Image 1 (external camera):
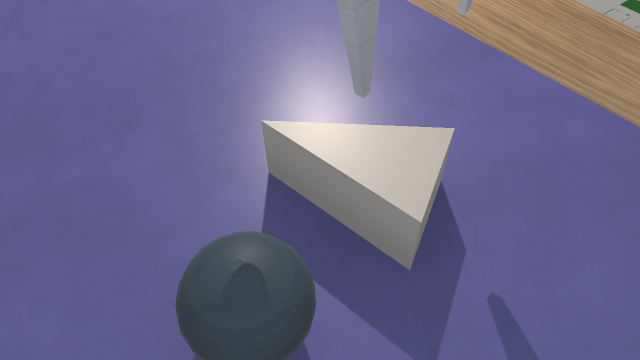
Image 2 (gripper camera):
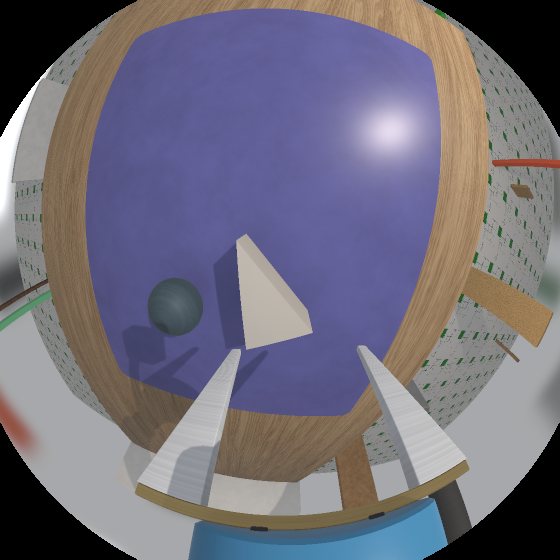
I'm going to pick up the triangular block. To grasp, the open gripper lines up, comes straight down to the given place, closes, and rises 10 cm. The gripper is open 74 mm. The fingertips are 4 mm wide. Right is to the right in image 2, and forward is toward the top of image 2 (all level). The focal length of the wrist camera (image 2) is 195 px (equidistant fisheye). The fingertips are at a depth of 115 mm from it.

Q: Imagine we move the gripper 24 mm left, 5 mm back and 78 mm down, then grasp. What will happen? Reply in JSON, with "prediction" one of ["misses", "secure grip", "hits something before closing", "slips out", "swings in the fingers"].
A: {"prediction": "secure grip"}

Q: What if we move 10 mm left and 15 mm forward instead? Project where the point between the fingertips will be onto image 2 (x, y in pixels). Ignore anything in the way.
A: (284, 331)

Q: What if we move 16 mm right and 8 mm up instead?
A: (327, 359)
